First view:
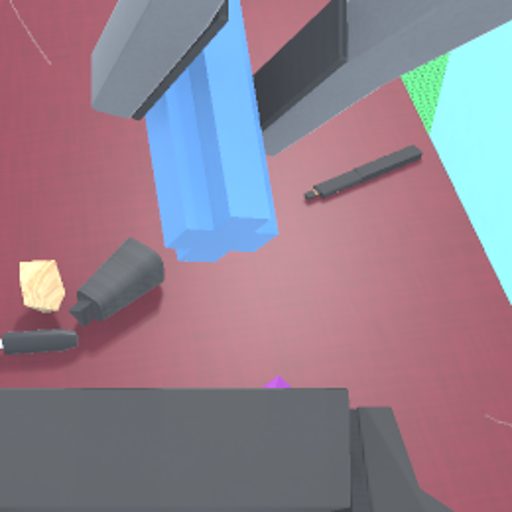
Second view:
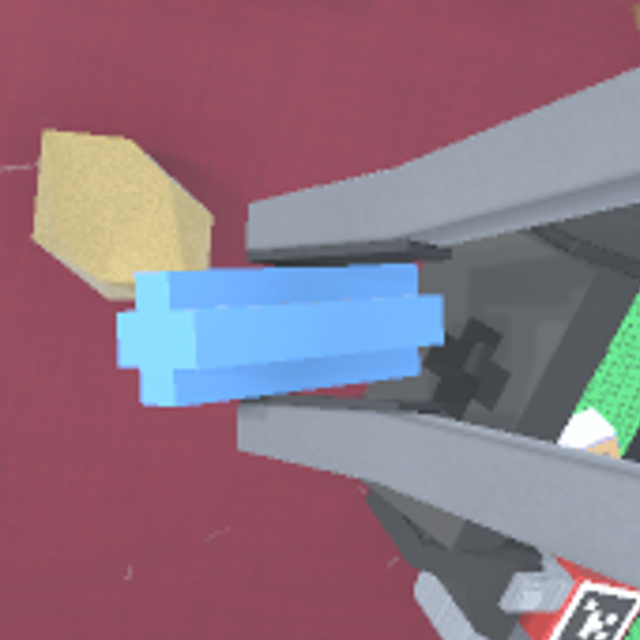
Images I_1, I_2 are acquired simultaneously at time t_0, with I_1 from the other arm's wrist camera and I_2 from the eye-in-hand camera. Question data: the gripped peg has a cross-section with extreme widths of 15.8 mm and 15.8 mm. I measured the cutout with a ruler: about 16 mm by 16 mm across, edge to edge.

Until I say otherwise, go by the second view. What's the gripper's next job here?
Swing the gripped peg's tail end 7.9° toward the top of the picture and 3.3° to the near side, pivoting on its leading end. Twist it 26.4° clockwise, as seen from its tail end. Move the gripped peg 6.4 mm toward the bottom of the picture and 4.3 mm to the far side. Then slide it straight in.

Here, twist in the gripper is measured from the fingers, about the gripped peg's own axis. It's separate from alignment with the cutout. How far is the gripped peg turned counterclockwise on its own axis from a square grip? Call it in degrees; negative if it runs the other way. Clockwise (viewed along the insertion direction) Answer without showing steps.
-0.3

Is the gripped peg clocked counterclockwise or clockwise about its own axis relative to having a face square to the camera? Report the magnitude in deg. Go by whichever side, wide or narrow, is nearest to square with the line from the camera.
Clockwise, 2.9°
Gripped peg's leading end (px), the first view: (222, 241)
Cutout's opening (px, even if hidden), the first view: (171, 404)
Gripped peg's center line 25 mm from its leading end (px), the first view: (196, 82)
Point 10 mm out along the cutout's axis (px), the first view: (171, 338)
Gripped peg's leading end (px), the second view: (399, 319)
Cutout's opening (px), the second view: (465, 369)
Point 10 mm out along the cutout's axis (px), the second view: (428, 366)
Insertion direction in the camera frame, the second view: [0.73, 0.00, 0.69]
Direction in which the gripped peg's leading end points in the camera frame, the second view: [0.77, -0.13, 0.62]
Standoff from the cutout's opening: 24.3 mm
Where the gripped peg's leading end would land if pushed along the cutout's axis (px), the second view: (492, 332)
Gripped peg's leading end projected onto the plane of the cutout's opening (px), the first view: (223, 402)
